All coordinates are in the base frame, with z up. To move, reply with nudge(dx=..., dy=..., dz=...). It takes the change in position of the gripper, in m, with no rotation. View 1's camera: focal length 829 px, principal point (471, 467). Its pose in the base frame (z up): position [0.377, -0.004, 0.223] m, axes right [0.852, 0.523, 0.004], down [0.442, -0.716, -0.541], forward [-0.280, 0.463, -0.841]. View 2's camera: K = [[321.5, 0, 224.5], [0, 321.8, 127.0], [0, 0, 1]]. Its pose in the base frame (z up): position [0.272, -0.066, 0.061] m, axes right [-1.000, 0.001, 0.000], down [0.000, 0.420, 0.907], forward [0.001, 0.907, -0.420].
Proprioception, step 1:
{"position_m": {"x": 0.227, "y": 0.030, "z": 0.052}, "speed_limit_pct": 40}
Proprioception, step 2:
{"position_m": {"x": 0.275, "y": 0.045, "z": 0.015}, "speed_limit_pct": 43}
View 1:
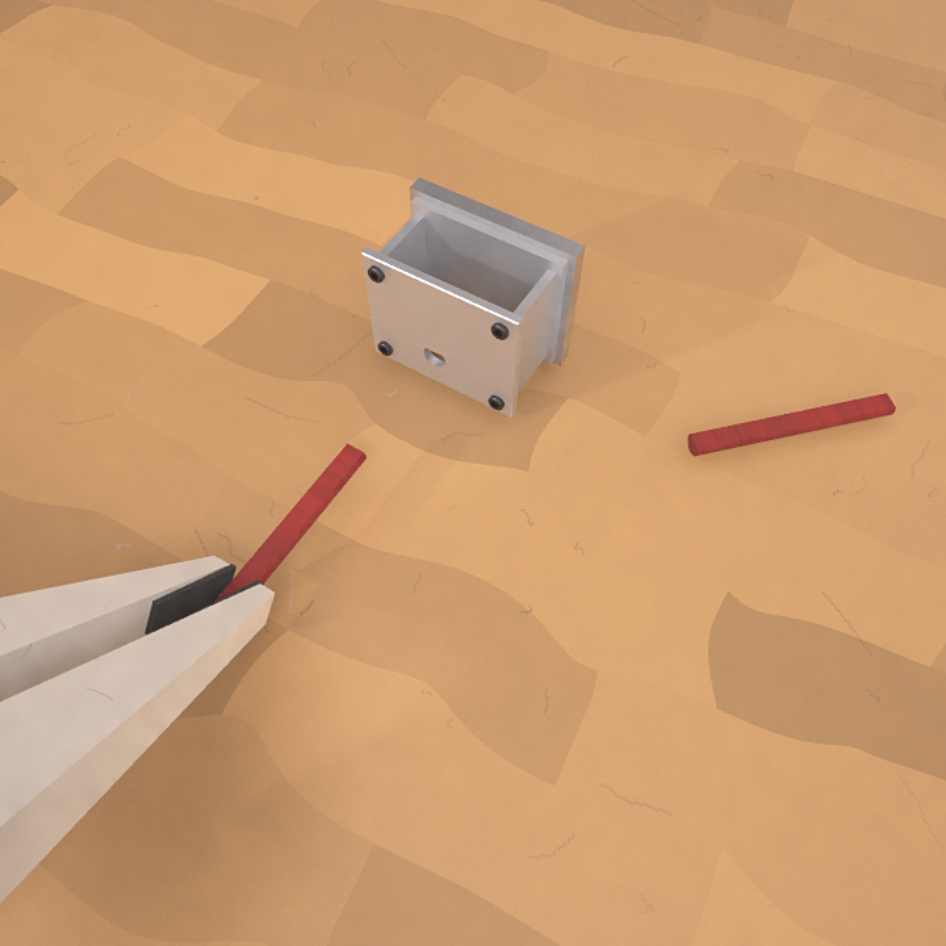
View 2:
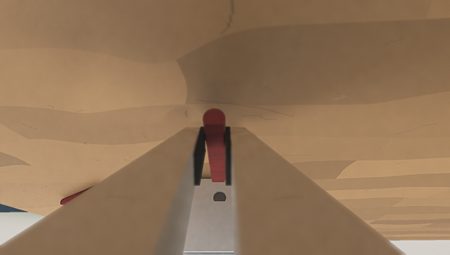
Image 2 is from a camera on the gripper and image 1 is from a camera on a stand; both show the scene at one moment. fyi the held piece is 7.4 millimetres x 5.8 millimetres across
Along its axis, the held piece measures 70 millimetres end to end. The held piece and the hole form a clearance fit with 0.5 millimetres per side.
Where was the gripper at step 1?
{"x": 0.227, "y": 0.030, "z": 0.052}
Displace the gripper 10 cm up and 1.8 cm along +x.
nudge(dx=0.018, dy=0.000, dz=0.100)
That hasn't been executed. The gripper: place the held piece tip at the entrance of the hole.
nudge(dx=0.000, dy=0.043, dz=0.000)
